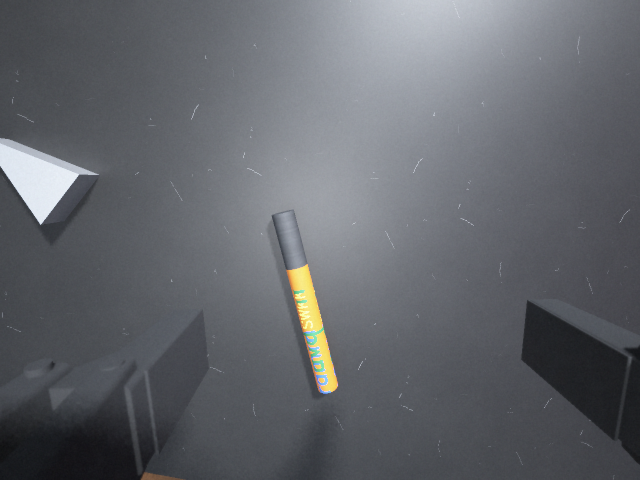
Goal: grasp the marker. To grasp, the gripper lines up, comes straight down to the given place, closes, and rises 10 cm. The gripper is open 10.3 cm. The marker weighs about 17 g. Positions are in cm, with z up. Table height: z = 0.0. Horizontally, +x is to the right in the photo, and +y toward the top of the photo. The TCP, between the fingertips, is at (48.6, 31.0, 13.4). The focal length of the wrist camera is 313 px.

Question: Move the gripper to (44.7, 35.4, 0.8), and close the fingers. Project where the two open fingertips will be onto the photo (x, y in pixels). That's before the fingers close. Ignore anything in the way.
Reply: (209, 190) and (358, 186)

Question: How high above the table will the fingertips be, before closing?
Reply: 0.8 cm

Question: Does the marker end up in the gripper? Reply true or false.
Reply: false

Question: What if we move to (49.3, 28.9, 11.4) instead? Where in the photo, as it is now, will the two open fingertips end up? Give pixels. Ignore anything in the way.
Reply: (243, 363) and (502, 355)

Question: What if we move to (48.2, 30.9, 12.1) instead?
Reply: (207, 322) and (490, 314)

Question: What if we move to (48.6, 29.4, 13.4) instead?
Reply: (209, 382) and (518, 373)

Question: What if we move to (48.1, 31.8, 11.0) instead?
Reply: (212, 290) and (473, 283)

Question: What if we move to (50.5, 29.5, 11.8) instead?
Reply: (272, 354) and (542, 346)

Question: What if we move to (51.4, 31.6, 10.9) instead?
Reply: (296, 294) and (554, 286)

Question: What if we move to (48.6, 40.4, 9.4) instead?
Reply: (225, 68) and (486, 61)
